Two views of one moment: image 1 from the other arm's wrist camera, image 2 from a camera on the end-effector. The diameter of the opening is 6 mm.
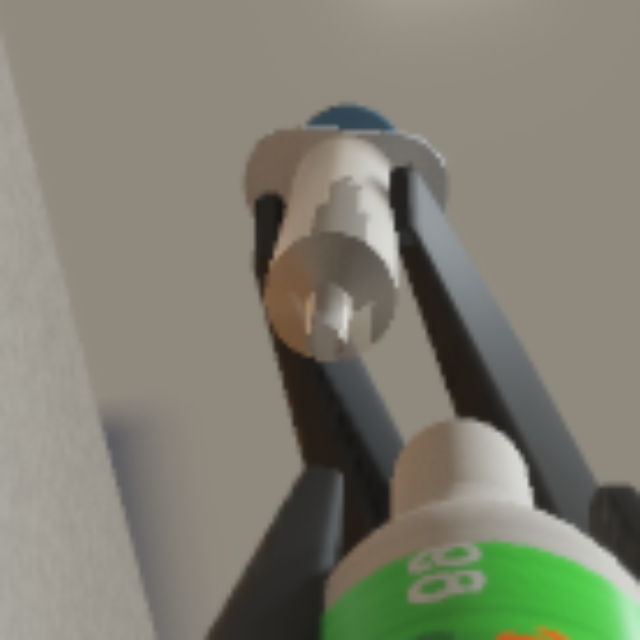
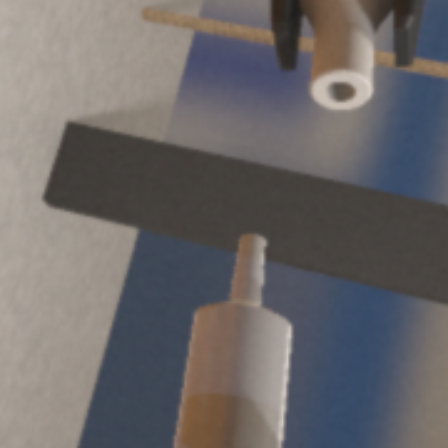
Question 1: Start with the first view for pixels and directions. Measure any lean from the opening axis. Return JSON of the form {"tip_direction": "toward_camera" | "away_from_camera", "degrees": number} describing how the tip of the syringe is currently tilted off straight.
{"tip_direction": "away_from_camera", "degrees": 3}
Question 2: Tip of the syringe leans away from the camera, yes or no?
Yes
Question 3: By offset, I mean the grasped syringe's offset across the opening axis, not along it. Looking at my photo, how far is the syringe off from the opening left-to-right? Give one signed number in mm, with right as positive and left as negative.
-13.5 mm
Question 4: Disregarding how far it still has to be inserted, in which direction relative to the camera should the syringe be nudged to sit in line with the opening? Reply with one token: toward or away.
away
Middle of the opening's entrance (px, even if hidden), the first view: (460, 484)
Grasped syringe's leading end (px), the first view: (323, 343)
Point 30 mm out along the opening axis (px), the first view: (447, 366)
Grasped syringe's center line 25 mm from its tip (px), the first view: (333, 271)
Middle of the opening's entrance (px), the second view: (340, 91)
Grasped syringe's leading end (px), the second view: (252, 239)
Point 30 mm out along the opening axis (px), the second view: (332, 224)
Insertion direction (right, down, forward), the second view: [0.19, -0.80, 0.57]
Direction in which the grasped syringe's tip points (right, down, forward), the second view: [0.18, -0.83, 0.53]
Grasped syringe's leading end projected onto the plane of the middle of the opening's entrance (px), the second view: (271, 96)
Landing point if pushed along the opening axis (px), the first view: (304, 467)
